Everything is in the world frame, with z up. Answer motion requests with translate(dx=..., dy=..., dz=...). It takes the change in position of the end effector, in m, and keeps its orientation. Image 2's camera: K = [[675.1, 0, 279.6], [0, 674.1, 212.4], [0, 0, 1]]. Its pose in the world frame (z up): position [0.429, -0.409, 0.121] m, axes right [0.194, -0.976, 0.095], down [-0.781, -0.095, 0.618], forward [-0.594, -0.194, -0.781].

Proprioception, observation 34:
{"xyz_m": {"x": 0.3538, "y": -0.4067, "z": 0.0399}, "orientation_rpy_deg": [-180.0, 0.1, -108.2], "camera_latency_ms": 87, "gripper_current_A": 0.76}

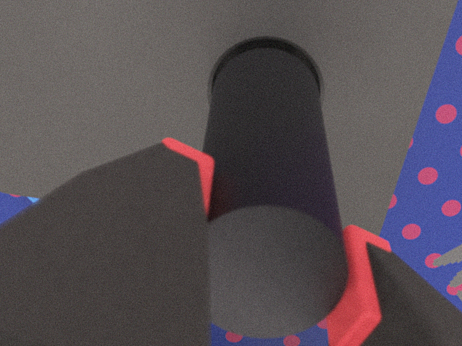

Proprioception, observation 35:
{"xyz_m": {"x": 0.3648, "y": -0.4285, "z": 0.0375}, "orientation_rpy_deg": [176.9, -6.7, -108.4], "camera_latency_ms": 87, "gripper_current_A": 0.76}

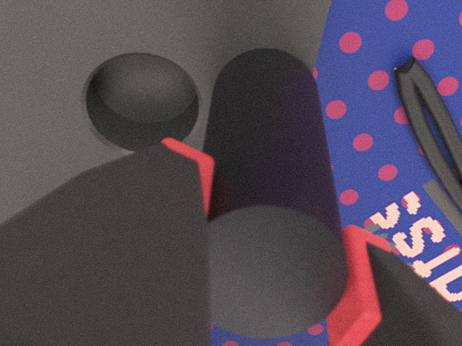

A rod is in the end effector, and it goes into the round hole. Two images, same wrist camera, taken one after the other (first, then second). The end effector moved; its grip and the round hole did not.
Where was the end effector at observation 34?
{"x": 0.3538, "y": -0.4067, "z": 0.0399}
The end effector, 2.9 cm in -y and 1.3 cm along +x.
translate(dx=0.0130, dy=-0.0290, dz=0.0000)
